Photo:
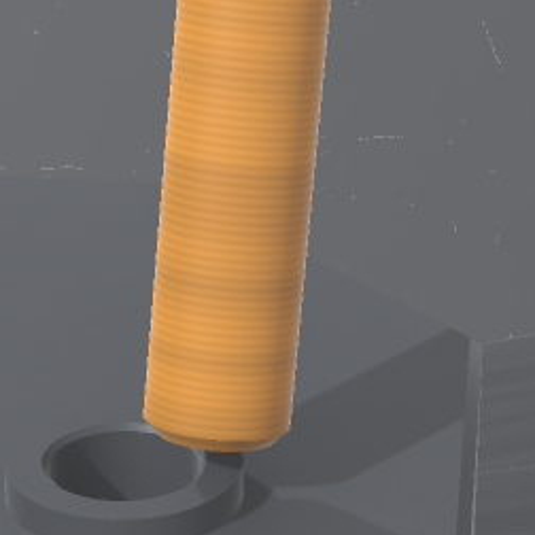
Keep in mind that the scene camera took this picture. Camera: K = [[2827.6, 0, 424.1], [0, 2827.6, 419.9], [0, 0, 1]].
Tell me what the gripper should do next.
Tilt the grasped pin's tail end 5° left and 13° toward the camera, pivoting on its tip. Move the grasped pin 7 mm left. Then slide it straight in.
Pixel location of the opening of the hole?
[123, 460]
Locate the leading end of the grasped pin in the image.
[215, 436]
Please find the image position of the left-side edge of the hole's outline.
[47, 461]
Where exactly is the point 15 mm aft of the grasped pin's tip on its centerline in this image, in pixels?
[233, 229]
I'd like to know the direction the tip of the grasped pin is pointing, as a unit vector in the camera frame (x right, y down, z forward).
[-0.10, 0.96, 0.24]
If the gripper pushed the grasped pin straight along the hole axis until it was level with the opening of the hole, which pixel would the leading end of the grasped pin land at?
[215, 461]
